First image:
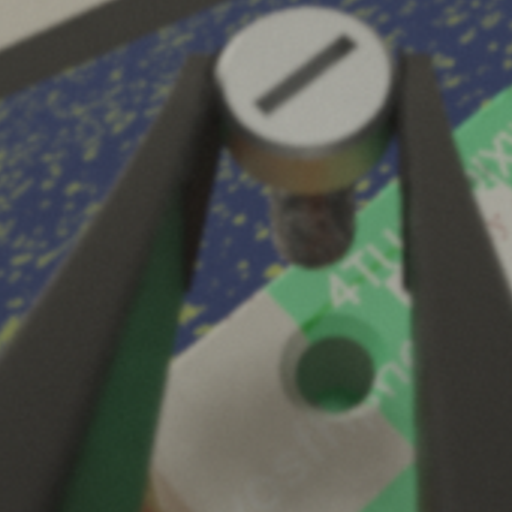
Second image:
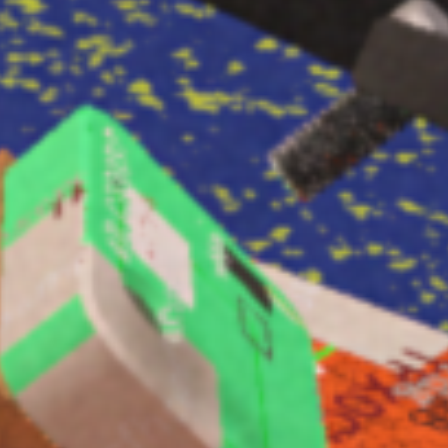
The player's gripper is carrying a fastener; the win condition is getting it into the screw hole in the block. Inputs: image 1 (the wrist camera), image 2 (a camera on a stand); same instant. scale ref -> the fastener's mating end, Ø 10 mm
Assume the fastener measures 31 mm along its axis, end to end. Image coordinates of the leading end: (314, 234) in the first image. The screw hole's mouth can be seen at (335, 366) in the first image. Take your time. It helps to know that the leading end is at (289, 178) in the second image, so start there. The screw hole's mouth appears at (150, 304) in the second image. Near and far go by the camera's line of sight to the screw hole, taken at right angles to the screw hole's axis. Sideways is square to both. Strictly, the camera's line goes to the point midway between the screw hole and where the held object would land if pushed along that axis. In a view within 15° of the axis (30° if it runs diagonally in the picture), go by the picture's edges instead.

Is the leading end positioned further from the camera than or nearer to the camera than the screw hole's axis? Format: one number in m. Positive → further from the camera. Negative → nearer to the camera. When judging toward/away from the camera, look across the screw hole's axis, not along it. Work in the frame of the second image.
-0.0013
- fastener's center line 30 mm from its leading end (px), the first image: (306, 79)
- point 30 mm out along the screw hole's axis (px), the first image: (330, 241)
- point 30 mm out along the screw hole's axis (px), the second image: (305, 183)
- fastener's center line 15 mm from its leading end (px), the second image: (370, 114)
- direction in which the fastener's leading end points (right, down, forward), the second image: [-0.70, 0.54, 0.47]
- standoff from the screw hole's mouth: 0.0289 m
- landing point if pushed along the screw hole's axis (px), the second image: (140, 294)
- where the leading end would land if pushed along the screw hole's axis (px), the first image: (320, 354)

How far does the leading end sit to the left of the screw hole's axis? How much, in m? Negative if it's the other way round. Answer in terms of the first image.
0.0018

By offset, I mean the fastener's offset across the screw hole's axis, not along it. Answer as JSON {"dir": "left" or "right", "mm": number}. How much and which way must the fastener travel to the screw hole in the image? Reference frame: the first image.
{"dir": "right", "mm": 1.8}

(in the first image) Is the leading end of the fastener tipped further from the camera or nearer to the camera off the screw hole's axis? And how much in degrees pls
0 degrees

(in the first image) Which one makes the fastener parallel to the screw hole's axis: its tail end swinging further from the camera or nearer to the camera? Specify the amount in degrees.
0 degrees
